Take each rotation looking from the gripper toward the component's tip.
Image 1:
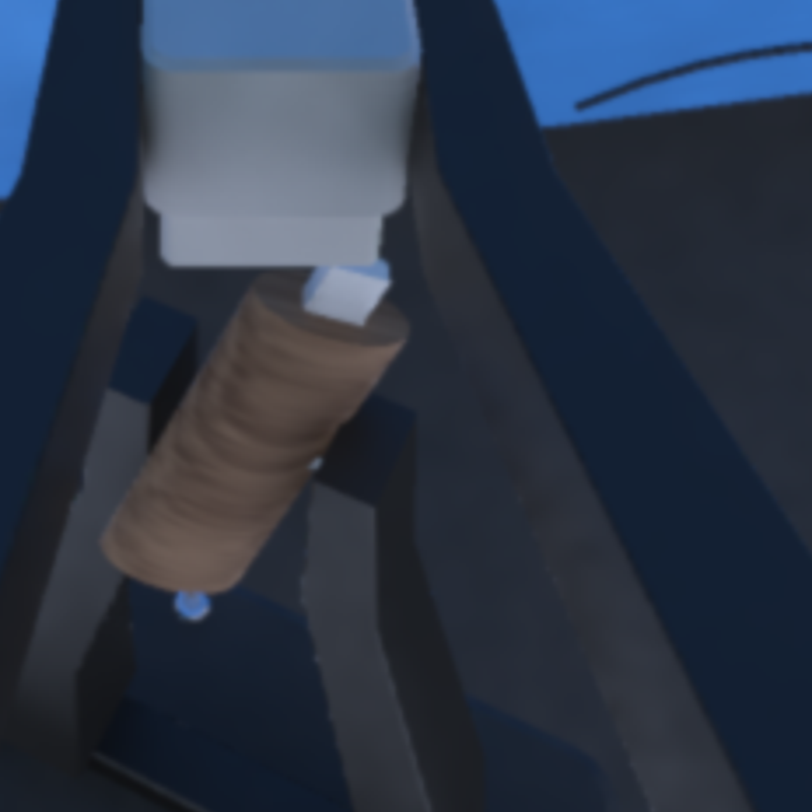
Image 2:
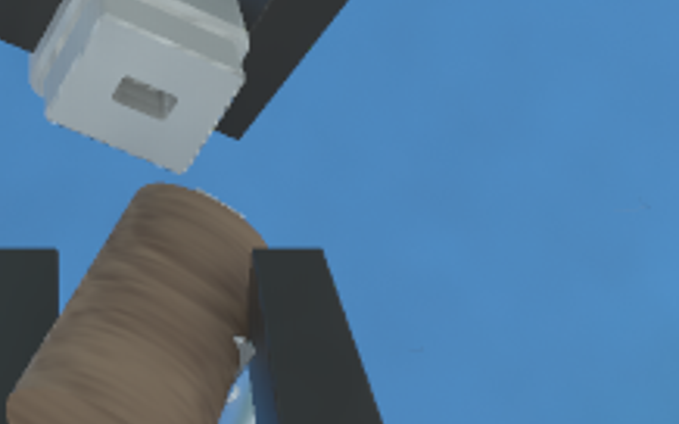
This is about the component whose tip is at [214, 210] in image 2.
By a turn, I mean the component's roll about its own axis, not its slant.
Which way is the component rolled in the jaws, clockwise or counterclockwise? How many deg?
28° clockwise
